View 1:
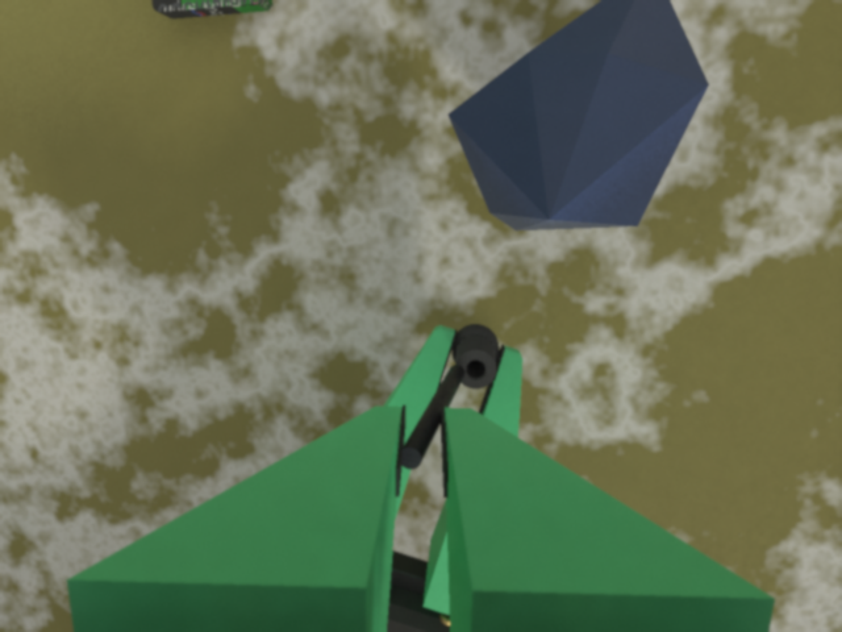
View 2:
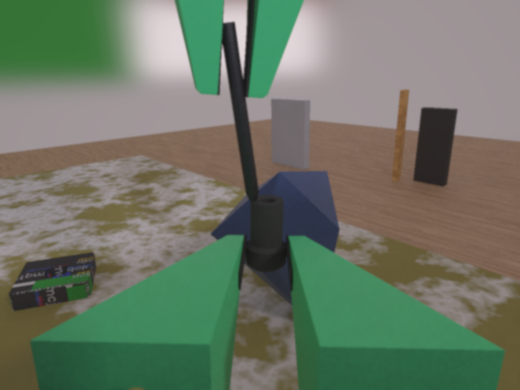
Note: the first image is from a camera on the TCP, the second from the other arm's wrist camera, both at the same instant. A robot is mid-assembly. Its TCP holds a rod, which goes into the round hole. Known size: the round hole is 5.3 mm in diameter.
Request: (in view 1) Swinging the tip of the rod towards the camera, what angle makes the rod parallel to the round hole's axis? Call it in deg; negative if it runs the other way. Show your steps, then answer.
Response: Tip at (458, 369)
50 mm back along its center line: (414, 449)
If it were straight, that would be at (452, 452)
The difference has a component of 0.2 px away from the camera
At about 4.75 px/mm, that's 0.2 / 4.75 = 0.0 mm
Its tail end leans asin(0.0 / 50) = 0° that way
So: 0
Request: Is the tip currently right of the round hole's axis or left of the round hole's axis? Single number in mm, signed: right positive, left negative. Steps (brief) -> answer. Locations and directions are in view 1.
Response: Tip at (458, 369), round hole at (475, 369)
Gap along the axis ≈ 0.3 mm
Pushed straight in, it lands at (458, 369)
Its miss has a component of 17.1 px left
Scale that way ≈ 3.68 px/mm
Offset = 17.1 / 3.68 = 4.6 mm
So: -4.6
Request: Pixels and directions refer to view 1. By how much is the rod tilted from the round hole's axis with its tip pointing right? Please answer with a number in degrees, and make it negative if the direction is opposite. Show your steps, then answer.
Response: Tip at (458, 369)
50 mm back along its center line: (414, 449)
If it were straight, that would be at (452, 452)
The difference has a component of 38.0 px left
At about 5.16 px/mm, that's 38.0 / 5.16 = 7.4 mm
Its tail end leans asin(7.4 / 50) = 9° that way, so its tip points right
So: 9
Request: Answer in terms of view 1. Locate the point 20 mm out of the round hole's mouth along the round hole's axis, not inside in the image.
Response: (476, 396)
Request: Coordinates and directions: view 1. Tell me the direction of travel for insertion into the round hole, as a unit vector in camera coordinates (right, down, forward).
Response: [0.08, -0.23, 0.97]
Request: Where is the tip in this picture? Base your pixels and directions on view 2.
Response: (253, 199)
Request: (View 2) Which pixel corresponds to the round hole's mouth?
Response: (266, 199)
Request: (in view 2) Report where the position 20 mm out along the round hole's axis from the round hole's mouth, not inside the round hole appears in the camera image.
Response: (267, 140)
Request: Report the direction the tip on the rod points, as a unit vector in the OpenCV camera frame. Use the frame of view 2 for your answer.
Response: [0.13, 0.93, 0.34]
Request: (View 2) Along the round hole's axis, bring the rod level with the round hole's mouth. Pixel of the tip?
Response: (253, 200)
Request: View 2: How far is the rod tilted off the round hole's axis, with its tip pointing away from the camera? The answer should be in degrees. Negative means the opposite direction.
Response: 2
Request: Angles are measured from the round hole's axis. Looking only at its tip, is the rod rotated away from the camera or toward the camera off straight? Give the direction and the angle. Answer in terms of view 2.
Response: Away from the camera, 2°
